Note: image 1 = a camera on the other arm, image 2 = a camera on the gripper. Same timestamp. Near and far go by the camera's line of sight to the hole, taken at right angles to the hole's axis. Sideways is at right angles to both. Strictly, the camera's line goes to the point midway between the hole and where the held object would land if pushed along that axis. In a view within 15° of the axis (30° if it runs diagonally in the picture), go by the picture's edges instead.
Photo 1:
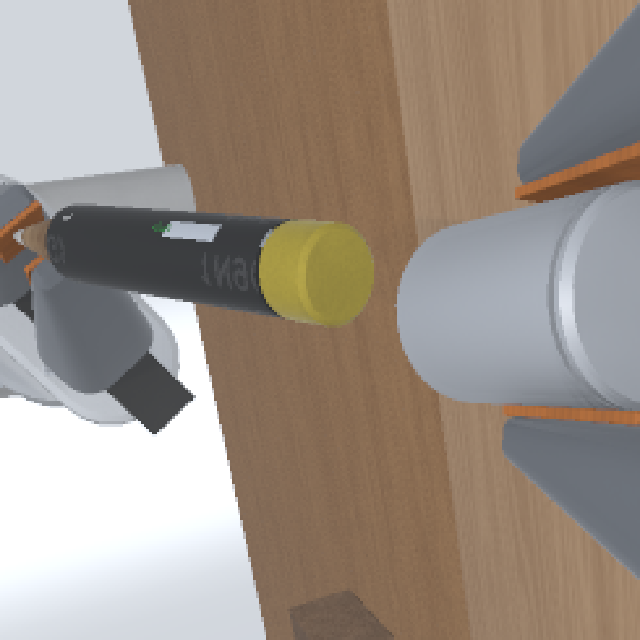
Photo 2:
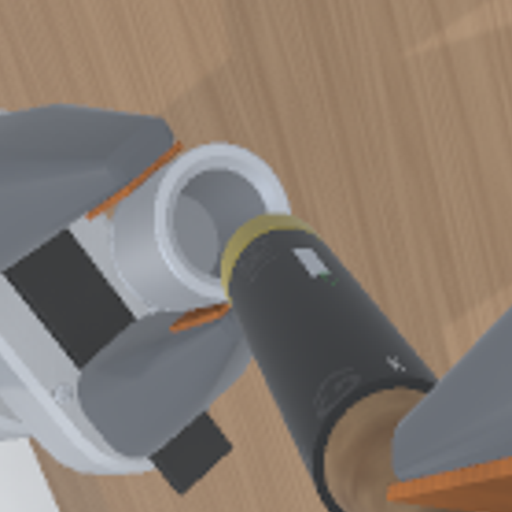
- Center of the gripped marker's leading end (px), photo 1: (340, 275)
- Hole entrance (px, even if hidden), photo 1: (473, 314)
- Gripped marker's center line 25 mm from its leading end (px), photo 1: (250, 264)
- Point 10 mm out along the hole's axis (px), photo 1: (438, 317)
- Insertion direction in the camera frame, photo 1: [0.53, 0.09, -0.84]
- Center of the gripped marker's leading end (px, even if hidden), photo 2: (274, 271)
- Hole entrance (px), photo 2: (225, 222)
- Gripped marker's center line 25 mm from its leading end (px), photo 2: (300, 311)
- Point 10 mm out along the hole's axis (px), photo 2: (241, 216)
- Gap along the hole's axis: 31 mm
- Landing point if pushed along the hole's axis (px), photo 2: (218, 285)
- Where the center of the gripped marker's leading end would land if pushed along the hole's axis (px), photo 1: (431, 257)

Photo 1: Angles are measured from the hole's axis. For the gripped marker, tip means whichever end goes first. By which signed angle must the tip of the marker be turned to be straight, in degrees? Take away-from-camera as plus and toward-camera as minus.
-17°

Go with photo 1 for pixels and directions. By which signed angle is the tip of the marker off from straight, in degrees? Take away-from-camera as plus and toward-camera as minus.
+17°

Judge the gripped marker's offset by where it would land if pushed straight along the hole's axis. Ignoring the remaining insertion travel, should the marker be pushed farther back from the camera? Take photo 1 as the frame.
Yes.

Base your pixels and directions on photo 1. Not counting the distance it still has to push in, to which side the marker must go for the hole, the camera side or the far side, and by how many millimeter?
To the far side, 6 mm.

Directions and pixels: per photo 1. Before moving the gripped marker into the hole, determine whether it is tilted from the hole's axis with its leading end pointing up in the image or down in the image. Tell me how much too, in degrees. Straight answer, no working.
11 deg down

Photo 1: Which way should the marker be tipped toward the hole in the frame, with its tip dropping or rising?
rising

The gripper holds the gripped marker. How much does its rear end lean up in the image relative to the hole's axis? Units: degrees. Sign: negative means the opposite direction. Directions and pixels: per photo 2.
-13

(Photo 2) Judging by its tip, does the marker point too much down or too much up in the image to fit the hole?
up

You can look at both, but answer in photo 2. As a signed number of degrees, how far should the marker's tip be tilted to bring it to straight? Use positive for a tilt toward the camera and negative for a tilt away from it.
+15°

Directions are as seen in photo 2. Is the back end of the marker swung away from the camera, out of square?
No
